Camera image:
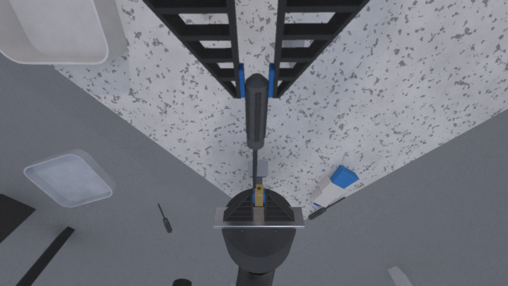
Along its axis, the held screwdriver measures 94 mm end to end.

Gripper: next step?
Swing the held screwdriver's rear end 2° farther from the camera, pivoting on its tip. Move the held screwdriver 3.7 mm right and 6.5 mm farther from the camera. Then push it straight in.
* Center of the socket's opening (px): [259, 188]
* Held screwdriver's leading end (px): [254, 187]
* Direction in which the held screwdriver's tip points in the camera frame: [-0.01, 0.67, 0.74]
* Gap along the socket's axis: 11.6 mm
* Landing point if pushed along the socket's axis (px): [254, 195]
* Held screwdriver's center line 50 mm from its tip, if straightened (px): [253, 141]
